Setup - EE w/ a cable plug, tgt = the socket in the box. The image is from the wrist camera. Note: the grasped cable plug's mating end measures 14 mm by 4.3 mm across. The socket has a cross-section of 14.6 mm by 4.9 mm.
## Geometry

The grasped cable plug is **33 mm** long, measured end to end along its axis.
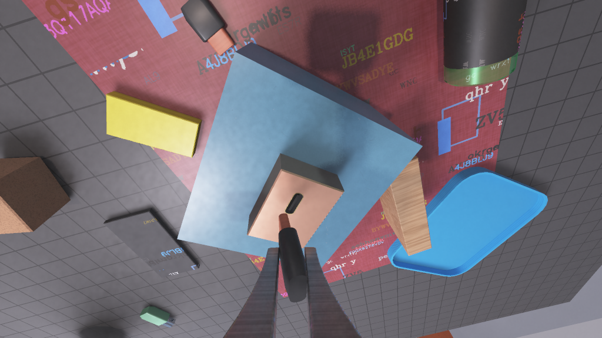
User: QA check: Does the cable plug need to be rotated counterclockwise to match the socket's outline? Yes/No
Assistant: No
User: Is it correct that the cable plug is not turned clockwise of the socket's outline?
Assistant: Yes
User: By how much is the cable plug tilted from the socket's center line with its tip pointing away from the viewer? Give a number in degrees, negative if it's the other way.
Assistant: 2
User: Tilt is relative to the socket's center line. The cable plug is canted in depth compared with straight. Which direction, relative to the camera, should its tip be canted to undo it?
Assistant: Toward the camera
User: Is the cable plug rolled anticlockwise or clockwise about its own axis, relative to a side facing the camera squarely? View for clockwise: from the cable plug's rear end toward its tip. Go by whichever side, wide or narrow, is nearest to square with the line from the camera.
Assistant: Clockwise
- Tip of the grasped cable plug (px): [283, 224]
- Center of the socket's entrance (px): [293, 203]
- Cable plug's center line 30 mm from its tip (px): [296, 280]
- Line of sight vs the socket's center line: 42°
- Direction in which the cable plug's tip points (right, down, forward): [-0.23, -0.49, 0.84]
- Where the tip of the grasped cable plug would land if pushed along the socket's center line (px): [282, 207]
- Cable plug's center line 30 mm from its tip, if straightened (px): [286, 284]
